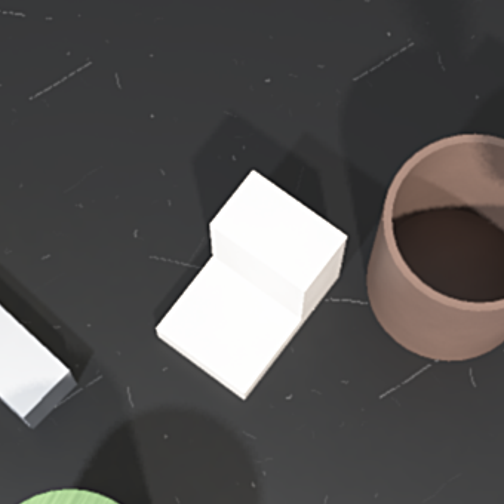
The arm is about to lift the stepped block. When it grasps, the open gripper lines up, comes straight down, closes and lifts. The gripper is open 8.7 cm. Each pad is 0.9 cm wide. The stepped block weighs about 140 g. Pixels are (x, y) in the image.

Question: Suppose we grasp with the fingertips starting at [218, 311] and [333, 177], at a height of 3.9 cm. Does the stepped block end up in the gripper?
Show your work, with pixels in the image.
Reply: Way in: clear.
The fingers overlap it by 2.6 cm from their tips.
Width at the pads: 3.2 cm
Once gripped, the pads press on it head-on.
Weight: about 140 g
Center of mass: [264, 271], 1.1 cm horizontally from the middle of where it's gripped
The pads can hold that.
Answer: Yes
